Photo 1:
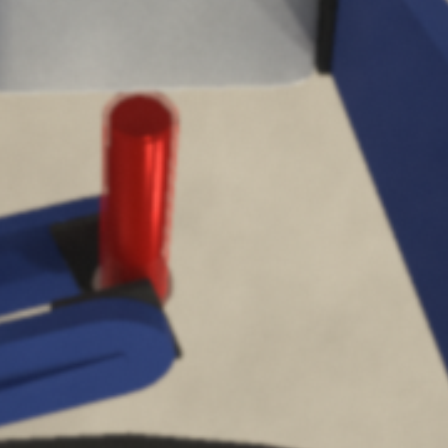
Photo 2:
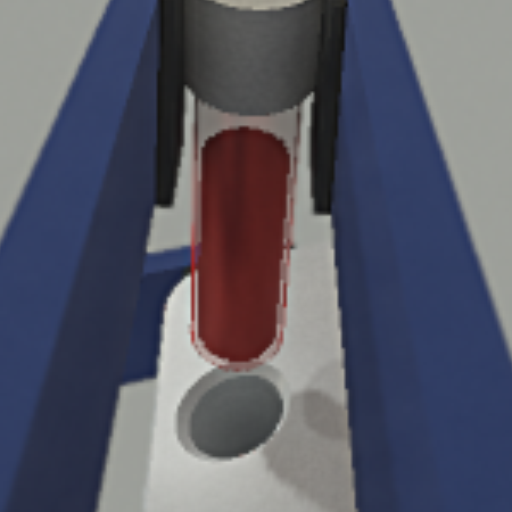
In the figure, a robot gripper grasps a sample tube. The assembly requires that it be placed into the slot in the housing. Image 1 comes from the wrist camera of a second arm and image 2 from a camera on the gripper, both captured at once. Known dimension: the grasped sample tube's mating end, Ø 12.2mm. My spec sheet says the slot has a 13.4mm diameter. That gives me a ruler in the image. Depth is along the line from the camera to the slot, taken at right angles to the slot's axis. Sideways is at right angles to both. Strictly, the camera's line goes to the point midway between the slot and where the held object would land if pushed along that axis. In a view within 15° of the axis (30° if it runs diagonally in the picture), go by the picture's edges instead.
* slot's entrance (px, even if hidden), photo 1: [120, 63]
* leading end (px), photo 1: [141, 111]
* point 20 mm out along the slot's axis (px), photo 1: [119, 185]
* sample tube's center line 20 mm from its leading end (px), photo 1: [137, 197]
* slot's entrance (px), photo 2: [232, 409]
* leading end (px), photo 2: [236, 338]
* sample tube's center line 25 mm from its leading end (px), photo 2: [243, 197]
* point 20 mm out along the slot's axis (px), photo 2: [179, 313]
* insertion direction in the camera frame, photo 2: [0.31, 0.74, 0.60]
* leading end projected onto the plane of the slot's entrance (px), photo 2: [259, 382]
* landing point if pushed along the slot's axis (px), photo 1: [141, 54]
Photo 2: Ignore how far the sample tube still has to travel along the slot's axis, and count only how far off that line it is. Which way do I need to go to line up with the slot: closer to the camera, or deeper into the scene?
Closer to the camera.
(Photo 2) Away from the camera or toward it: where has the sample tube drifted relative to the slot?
Away from it
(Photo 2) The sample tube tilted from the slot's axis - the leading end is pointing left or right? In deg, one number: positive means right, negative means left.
-19
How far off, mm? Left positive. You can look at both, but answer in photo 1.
-3.2 mm
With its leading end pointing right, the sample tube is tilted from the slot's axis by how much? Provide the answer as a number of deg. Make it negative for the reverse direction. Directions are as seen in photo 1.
1
